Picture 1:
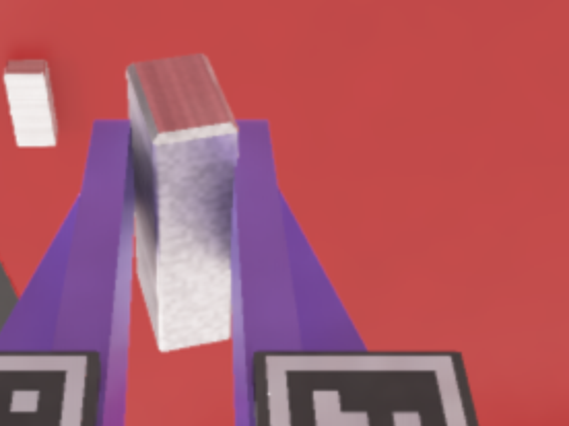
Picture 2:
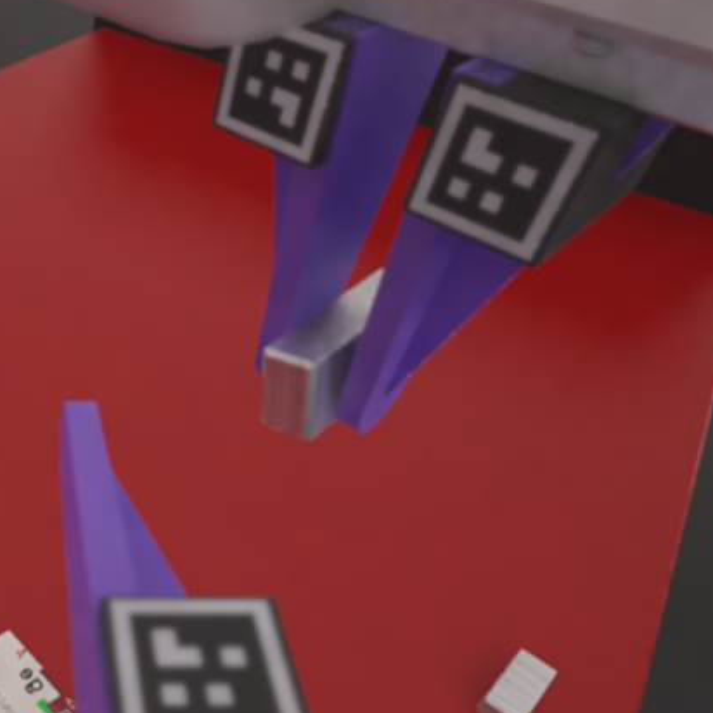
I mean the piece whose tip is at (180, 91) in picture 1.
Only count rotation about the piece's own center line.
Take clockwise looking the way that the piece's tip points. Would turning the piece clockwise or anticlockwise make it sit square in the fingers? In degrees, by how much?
14° anticlockwise
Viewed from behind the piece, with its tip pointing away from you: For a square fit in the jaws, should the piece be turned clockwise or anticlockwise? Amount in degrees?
14° anticlockwise
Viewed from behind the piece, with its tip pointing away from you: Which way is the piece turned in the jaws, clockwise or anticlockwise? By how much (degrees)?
14° clockwise
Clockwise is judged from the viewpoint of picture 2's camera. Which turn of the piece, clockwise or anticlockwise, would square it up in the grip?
Clockwise
